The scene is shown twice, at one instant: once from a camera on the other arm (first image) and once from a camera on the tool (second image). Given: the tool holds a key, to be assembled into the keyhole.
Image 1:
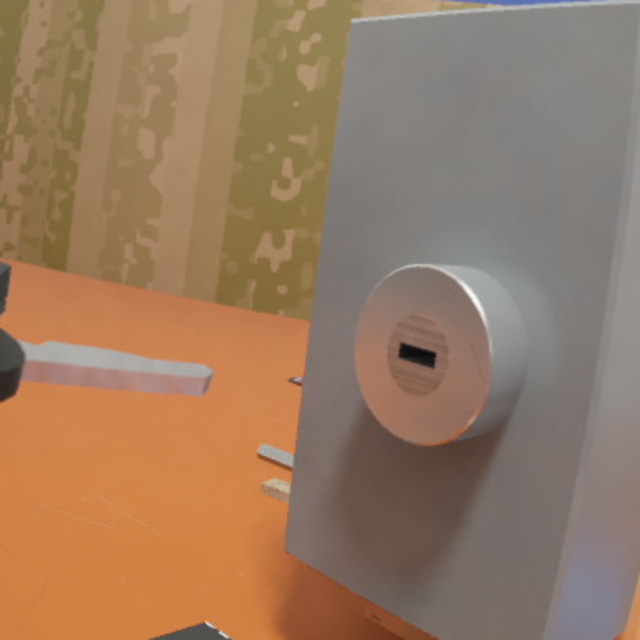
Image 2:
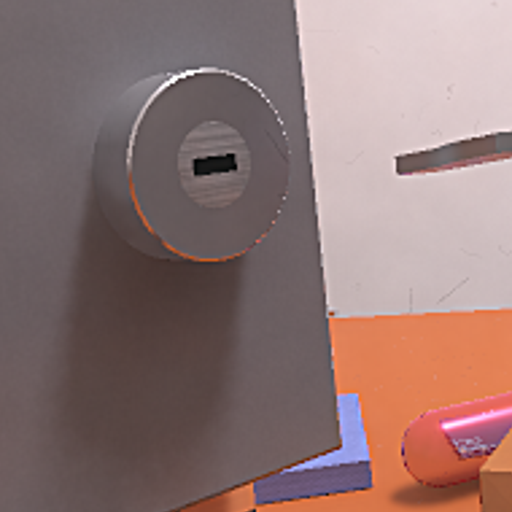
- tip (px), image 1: (206, 377)
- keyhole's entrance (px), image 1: (417, 355)
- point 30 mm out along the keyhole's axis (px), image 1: (280, 364)
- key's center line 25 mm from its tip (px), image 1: (33, 359)
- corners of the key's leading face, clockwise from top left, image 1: (203, 364), (213, 371), (208, 389), (198, 382)
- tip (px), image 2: (402, 165)
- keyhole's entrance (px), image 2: (214, 164)
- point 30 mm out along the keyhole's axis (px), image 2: (334, 161)
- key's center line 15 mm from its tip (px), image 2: (479, 150)
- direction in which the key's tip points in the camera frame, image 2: [-0.73, 0.15, 0.67]
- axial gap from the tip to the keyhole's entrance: 43.3 mm
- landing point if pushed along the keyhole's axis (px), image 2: (219, 170)
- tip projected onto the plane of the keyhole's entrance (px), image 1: (420, 362)
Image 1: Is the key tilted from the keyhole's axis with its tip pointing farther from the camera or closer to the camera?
farther
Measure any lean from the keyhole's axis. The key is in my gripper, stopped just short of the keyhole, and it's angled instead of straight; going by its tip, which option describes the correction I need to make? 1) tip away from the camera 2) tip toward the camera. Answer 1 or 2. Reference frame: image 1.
2
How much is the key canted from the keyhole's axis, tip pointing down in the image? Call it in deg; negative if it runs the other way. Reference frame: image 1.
+6
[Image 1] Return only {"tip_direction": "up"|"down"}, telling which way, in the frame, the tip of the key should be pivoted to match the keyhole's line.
{"tip_direction": "up"}
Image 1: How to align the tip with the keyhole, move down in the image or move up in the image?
up
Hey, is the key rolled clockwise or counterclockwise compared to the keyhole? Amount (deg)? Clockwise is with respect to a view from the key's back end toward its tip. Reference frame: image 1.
clockwise, 7°
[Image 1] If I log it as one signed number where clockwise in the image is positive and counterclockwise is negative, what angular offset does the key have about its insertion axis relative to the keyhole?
7°
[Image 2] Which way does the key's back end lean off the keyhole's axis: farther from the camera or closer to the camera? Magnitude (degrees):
closer, 1°
